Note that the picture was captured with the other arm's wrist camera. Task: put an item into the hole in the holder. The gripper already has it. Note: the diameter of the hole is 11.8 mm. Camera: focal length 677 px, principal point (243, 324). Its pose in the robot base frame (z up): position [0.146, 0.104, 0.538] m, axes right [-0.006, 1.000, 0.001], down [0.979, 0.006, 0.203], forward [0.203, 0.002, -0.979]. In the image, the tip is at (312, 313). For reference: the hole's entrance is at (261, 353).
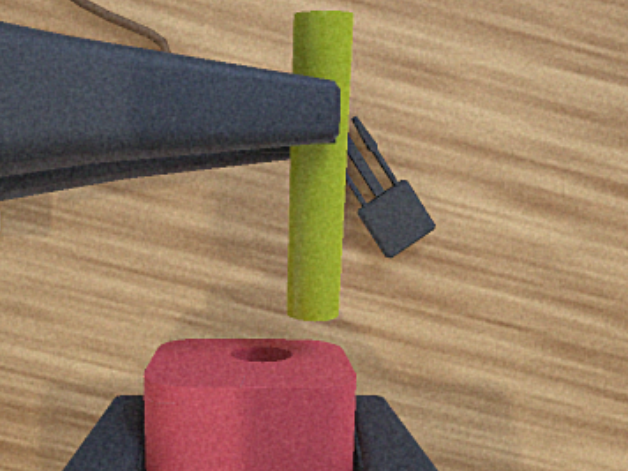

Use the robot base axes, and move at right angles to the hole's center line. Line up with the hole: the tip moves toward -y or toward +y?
-y

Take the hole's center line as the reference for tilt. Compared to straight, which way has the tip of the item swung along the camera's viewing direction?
Away from the camera

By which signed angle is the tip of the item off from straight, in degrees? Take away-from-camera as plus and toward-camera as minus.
+7°

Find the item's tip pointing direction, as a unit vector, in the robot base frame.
[0.99, 0.00, -0.12]

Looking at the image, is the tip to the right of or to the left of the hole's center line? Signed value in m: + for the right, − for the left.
+0.009

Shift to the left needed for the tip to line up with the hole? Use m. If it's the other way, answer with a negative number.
+0.009

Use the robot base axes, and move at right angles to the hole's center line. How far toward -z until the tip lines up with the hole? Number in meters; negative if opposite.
0.000
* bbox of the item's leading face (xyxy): [286, 305, 338, 321]
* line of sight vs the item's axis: 72 deg
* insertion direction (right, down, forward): [-0.01, 0.98, 0.21]
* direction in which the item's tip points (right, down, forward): [0.00, 0.95, 0.32]
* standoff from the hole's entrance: 0.008 m
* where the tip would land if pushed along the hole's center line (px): (311, 354)
